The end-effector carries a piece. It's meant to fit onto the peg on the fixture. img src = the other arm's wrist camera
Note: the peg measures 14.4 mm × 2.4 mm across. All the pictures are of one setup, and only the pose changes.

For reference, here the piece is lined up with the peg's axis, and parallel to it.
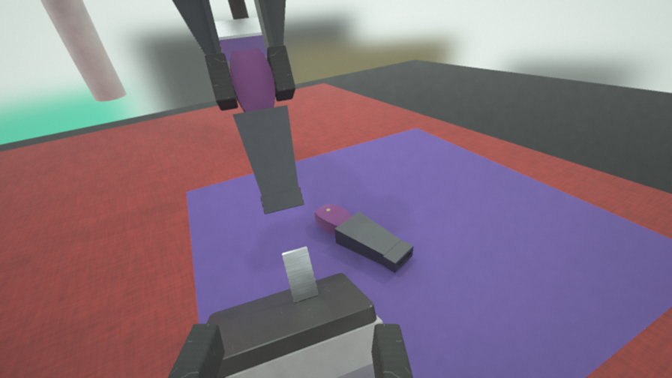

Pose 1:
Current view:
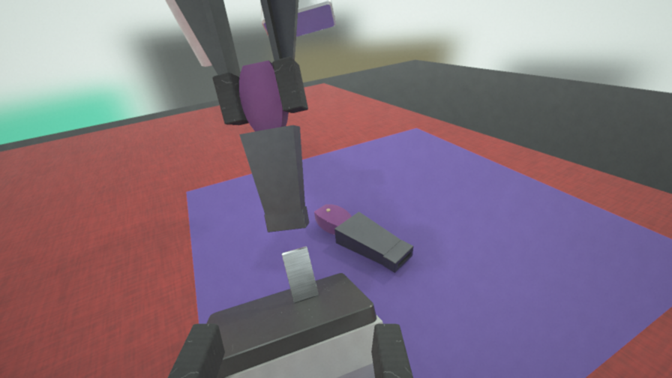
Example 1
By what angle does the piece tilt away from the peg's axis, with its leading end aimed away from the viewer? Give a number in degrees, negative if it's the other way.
7

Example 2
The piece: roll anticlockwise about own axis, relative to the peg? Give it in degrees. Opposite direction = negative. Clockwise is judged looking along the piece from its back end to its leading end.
-22

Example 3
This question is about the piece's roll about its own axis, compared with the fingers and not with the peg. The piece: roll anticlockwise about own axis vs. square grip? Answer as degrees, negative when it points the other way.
0

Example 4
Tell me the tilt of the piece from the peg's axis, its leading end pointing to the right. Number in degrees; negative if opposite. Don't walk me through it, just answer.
-3

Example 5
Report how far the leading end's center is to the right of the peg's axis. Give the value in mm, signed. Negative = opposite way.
0.0
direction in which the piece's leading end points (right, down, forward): [0.15, 0.97, 0.16]

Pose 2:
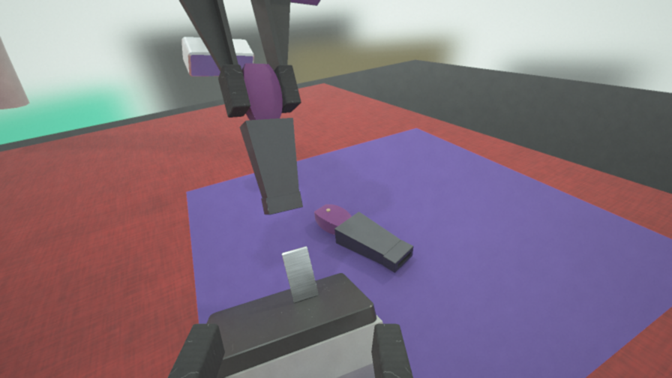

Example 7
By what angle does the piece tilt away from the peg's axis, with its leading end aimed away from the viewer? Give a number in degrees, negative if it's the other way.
1

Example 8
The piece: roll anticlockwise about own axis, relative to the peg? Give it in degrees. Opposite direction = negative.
17

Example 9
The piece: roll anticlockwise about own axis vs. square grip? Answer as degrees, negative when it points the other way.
0

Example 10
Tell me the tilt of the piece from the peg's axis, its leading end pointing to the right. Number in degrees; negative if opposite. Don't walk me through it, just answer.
-3

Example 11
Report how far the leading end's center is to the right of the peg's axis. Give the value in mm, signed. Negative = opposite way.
-0.4
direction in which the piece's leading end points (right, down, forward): [0.18, 0.98, 0.07]

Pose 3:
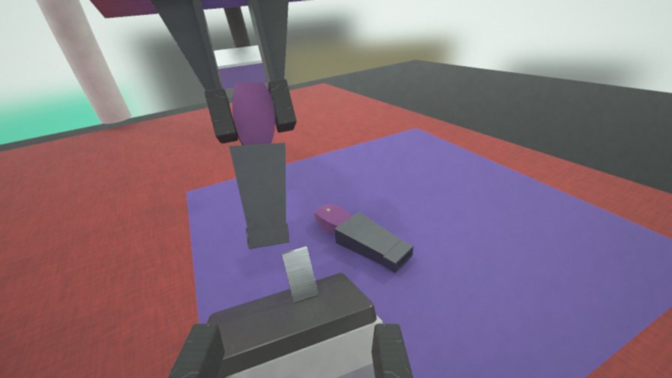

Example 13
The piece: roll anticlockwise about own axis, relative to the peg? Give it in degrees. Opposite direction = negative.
4

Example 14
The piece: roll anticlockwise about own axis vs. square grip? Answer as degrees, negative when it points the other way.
4

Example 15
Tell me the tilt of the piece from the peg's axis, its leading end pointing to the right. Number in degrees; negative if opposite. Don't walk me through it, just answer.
-7

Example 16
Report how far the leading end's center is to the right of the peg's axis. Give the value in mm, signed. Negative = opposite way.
-12.6
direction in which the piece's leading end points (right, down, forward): [0.11, 0.99, 0.04]

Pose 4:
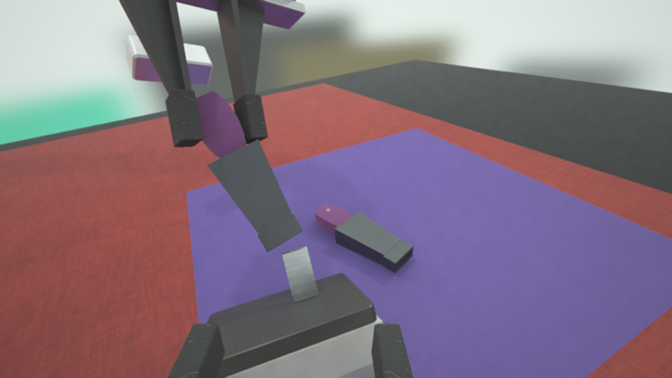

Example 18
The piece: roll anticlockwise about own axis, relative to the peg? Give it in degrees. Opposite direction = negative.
2

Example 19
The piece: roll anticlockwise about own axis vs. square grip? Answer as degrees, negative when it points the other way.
-26

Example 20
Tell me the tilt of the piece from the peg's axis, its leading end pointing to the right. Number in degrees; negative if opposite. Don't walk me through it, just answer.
16

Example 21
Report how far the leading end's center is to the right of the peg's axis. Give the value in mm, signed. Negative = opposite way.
-3.7
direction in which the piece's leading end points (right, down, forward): [0.48, 0.87, 0.10]

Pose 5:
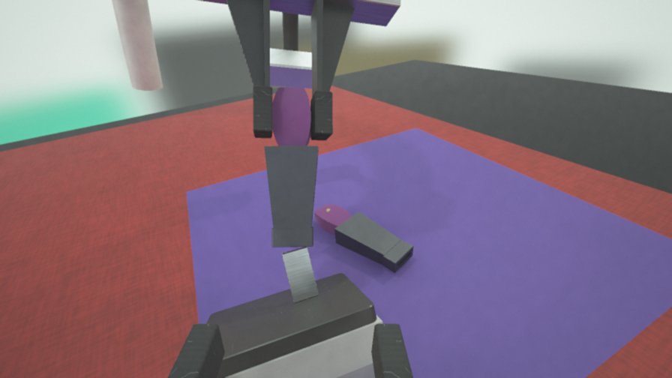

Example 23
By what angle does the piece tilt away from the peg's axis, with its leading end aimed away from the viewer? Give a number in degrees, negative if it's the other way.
-3

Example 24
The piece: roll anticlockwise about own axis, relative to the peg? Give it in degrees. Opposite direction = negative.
-12

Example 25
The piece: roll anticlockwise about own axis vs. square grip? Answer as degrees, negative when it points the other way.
-12

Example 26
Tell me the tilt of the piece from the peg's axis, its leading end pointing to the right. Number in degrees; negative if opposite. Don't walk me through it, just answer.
-13

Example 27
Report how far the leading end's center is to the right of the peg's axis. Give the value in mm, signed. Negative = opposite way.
0.1
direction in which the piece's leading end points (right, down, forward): [0.01, 1.00, -0.03]

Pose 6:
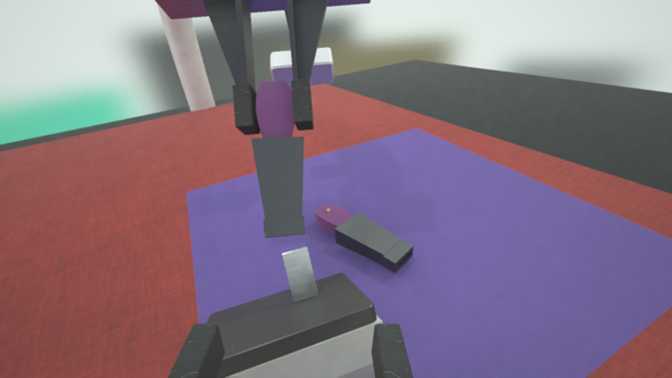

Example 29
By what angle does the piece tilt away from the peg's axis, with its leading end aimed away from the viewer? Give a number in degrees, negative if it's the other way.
-4

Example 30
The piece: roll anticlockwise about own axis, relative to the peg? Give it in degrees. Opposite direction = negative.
-2

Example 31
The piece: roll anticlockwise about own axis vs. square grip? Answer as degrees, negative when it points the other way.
11

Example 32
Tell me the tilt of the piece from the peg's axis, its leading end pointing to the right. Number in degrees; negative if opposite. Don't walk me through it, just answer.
-9

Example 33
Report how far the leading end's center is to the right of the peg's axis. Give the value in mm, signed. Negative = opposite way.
-3.0
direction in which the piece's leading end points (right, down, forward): [0.08, 1.00, -0.05]
